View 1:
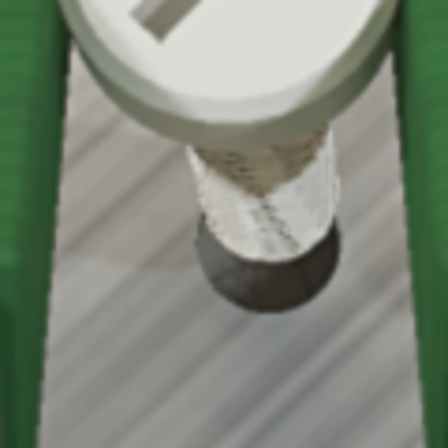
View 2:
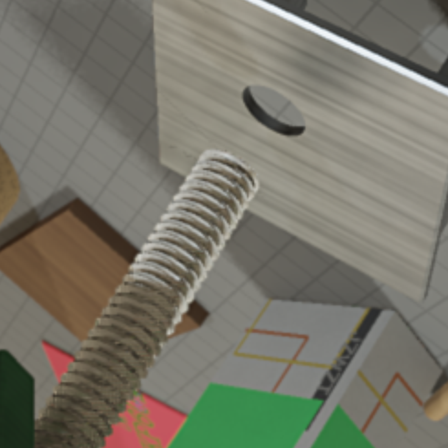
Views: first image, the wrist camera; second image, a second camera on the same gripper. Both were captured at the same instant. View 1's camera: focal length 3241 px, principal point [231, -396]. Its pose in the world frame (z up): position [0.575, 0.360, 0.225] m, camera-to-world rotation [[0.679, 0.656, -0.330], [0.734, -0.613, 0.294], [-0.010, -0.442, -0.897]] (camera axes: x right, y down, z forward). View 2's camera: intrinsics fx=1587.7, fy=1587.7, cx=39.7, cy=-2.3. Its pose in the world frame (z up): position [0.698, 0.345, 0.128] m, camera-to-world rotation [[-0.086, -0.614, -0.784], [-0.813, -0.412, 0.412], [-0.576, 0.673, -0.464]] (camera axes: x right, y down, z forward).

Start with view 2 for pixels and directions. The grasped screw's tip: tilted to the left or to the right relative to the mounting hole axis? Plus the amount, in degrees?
4° left

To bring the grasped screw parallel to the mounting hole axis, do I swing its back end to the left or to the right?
Left

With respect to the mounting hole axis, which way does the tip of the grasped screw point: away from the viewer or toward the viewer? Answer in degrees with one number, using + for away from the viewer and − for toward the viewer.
3

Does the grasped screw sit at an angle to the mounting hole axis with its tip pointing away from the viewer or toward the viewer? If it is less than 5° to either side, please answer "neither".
neither

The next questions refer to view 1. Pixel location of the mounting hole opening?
[269, 242]

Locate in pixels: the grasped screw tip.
[269, 195]

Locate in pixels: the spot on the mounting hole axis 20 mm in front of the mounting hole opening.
[269, 145]

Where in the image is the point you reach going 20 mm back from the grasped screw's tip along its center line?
[256, 116]

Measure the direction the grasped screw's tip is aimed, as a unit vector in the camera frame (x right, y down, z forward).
[0.04, 0.38, 0.93]

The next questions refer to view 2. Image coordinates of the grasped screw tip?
[230, 170]

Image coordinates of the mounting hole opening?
[273, 110]

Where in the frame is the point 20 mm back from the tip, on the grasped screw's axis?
[149, 302]

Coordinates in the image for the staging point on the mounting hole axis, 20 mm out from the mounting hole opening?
[185, 233]

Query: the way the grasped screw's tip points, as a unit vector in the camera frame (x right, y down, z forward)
[0.52, -0.68, 0.52]

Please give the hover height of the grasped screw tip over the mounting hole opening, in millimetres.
9.9

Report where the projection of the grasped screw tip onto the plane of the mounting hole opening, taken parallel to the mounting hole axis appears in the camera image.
[273, 110]

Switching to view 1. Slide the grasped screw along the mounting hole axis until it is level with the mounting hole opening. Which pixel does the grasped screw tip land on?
[269, 241]

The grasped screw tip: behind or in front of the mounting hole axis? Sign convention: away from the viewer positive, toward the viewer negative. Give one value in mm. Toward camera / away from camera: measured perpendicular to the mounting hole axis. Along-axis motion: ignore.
0.1
